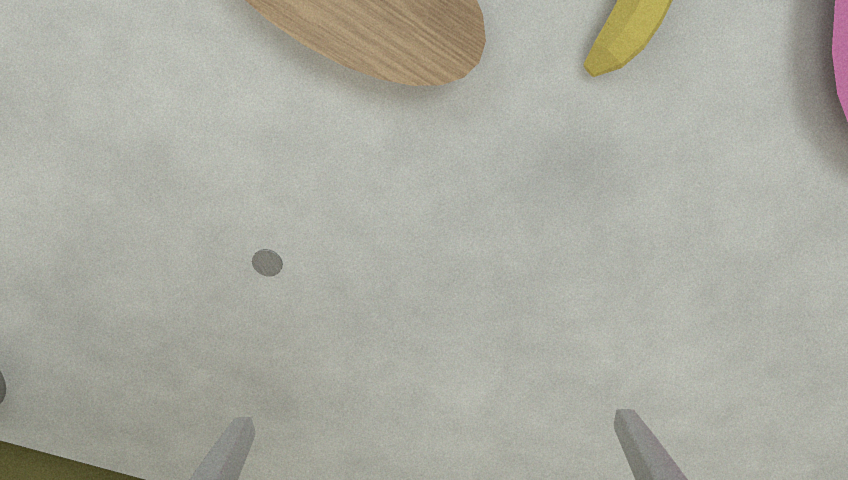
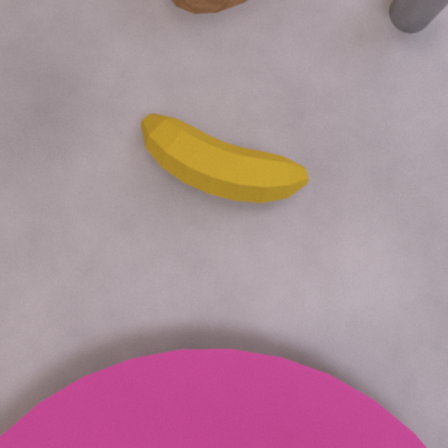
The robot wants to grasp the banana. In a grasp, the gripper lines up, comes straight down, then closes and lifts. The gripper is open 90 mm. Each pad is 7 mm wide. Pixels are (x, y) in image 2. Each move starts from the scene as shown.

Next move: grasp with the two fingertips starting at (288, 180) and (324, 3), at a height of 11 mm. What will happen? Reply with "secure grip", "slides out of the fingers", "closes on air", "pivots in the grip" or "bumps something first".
bumps something first

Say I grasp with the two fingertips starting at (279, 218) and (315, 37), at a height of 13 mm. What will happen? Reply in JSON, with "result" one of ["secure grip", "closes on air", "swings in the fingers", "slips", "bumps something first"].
{"result": "slips"}

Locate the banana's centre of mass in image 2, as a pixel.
(219, 163)
